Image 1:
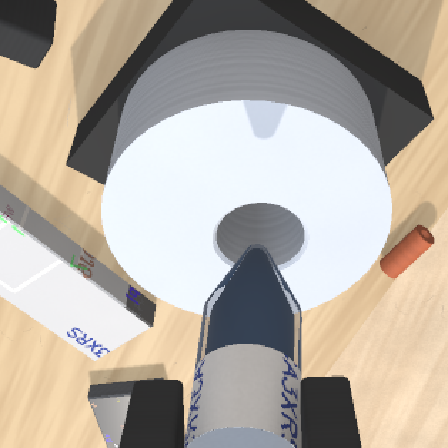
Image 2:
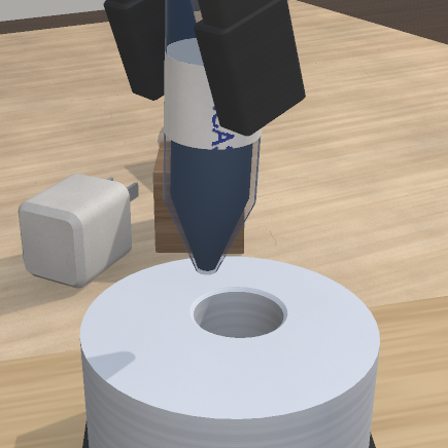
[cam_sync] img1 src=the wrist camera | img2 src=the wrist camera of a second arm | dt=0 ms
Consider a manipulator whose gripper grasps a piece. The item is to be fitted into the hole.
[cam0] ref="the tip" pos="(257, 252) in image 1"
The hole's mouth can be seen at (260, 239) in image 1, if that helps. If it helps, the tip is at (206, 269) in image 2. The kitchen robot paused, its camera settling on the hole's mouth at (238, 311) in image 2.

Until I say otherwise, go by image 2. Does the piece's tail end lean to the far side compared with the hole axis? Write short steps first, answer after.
If it were straight, the piece would be seen about 61° from end-on
It's seen about 59° from end-on
Its tail end leans 61 - 59 = 2° to the near side, so its tip points to the far side
=> no

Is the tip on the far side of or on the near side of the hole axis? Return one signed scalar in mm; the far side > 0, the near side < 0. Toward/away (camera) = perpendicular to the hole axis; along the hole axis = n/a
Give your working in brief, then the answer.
Image 2: tip at (206, 269), hole at (238, 311)
Image 1: tip at (257, 252), hole at (260, 239)
Let g be the gap along the axis, d the offset away from image 2's camera, and s the offset to the right in image 2
s ≈ -7.7 mm
In image 2 it looks 9.5 mm out along the axis: 0.85 g + 0.52 d + 0.01 s = 9.5
In image 1 it looks -0.8 mm across the axis (right is positive): 0.76 d - 0.65 s = -0.8
Solving: g = 15.9 mm, d = -7.6 mm
=> -7.6
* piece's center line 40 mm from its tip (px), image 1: (246, 405)
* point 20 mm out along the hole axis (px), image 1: (261, 299)
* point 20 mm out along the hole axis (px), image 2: (239, 239)
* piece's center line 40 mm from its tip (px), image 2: (213, 105)
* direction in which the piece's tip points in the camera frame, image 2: [-0.01, 0.88, 0.48]
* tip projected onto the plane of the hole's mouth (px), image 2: (206, 327)
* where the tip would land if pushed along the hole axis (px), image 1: (256, 206)

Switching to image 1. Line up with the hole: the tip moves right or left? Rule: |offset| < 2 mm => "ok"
ok

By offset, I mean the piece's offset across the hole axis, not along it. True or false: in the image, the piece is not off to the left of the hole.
False
